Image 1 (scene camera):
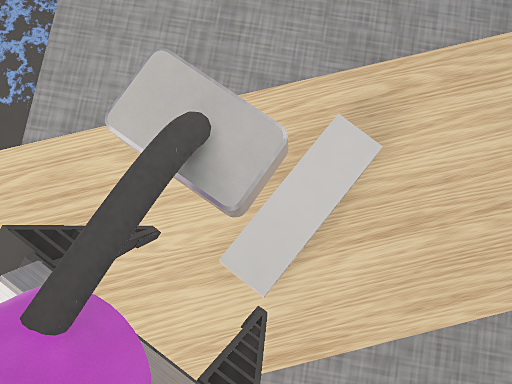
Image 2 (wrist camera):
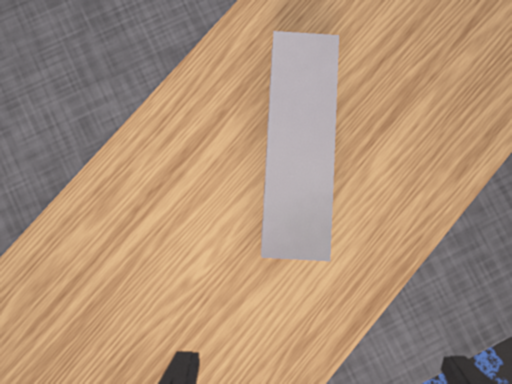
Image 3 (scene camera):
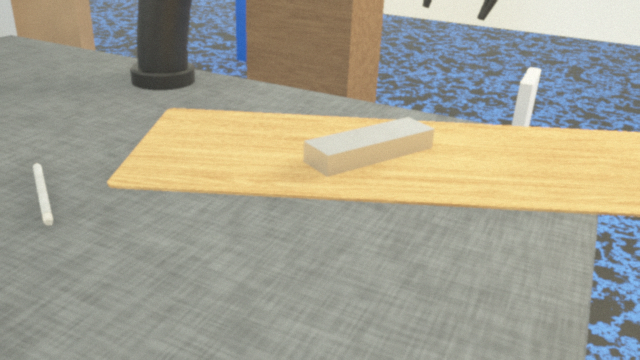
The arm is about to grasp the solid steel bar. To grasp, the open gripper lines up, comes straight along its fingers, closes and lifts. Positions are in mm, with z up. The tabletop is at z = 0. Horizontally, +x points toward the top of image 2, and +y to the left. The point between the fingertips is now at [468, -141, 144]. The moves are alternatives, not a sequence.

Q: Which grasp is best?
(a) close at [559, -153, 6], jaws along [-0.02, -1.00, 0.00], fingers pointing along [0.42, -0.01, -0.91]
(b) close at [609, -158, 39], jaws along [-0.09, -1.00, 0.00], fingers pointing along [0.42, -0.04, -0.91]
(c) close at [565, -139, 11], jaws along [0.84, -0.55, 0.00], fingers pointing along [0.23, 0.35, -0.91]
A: (a)
